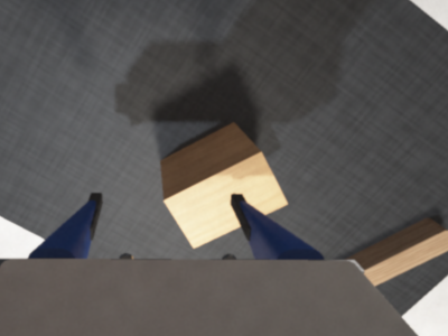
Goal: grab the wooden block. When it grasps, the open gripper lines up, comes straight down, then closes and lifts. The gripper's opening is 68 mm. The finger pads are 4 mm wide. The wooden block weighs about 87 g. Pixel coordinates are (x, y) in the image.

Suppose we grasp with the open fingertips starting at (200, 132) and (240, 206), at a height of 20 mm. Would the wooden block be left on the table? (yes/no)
no
